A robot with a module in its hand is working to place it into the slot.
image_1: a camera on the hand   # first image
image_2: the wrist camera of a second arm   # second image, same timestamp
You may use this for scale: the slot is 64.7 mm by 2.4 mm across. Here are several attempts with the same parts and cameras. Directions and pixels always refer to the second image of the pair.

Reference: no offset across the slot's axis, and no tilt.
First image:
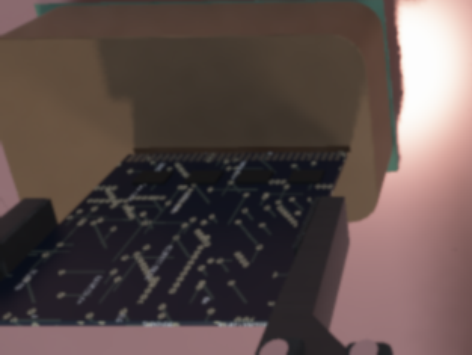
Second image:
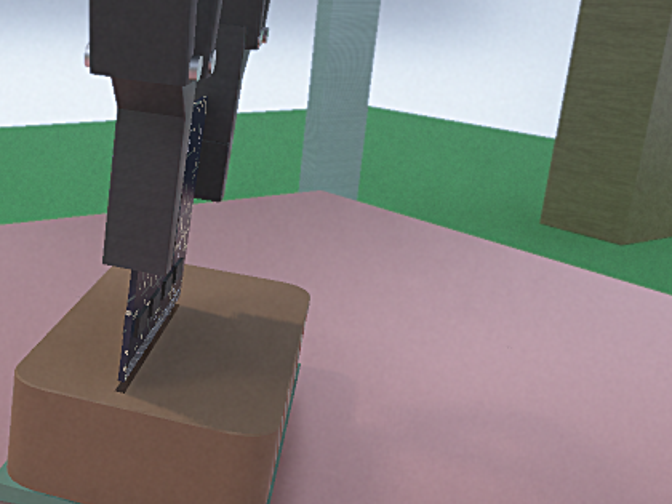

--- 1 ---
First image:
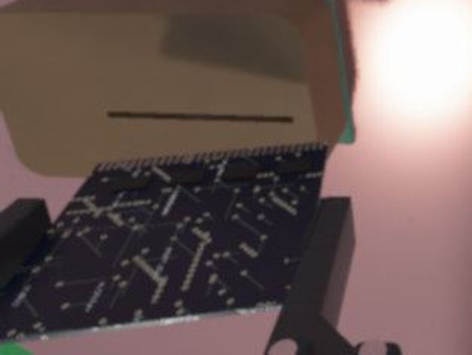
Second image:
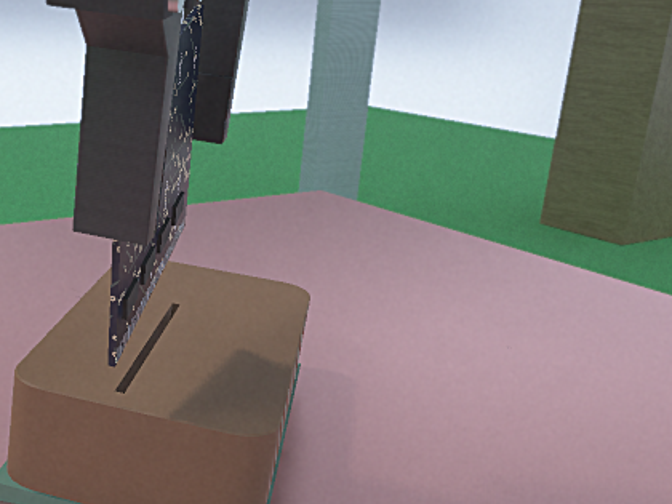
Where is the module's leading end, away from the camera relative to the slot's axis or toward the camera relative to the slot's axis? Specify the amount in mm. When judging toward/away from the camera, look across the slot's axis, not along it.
Toward, 18.3 mm
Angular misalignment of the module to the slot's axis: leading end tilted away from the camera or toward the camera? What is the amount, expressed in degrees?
Away, 14°
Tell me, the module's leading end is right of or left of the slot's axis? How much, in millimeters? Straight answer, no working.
Left, 1.9 mm
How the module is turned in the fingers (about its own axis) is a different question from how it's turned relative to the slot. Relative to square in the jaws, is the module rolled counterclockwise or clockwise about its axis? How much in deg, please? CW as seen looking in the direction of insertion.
0°
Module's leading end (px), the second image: (150, 288)
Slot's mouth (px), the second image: (151, 342)

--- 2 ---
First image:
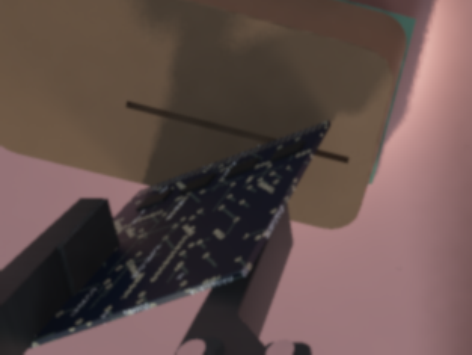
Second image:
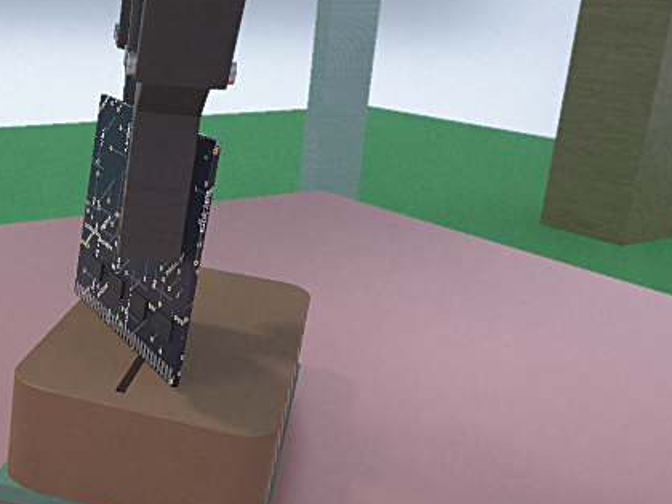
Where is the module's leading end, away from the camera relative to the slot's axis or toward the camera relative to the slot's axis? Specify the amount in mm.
Away, 1.8 mm
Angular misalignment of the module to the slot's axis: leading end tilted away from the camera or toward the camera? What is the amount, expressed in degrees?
Toward, 1°
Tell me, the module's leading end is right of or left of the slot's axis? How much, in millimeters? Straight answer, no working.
Left, 8.4 mm
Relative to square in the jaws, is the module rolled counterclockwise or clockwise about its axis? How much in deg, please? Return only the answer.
Counterclockwise, 21°
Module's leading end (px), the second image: (120, 334)
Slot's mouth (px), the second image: (151, 342)
